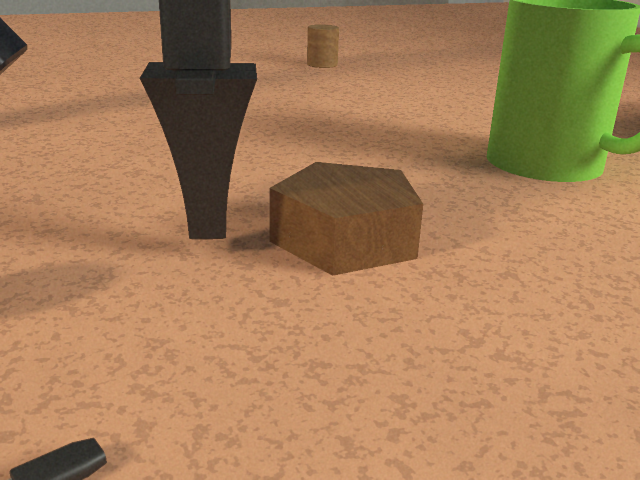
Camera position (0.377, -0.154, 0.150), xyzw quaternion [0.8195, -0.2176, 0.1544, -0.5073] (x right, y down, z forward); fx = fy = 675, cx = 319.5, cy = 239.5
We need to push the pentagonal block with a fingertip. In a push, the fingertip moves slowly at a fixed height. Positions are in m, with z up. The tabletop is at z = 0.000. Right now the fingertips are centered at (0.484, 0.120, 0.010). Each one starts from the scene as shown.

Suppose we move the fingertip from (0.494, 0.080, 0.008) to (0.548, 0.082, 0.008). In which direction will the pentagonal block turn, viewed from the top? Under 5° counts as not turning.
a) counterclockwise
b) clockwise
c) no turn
a

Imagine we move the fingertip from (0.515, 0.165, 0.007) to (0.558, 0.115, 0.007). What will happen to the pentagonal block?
It slides, and turns clockwise by about 25° (seen from above).

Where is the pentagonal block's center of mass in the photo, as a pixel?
(347, 213)

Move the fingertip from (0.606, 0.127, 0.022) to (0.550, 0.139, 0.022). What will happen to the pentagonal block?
It slides, and turns counterclockwise by about 20° (seen from above).

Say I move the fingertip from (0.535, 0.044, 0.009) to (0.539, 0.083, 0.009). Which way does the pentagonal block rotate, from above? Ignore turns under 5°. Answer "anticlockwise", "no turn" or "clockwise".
clockwise

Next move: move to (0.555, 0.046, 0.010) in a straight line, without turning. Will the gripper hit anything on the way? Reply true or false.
true

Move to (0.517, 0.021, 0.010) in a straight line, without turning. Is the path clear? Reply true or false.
true

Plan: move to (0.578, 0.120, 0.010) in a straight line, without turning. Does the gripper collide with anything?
Yes
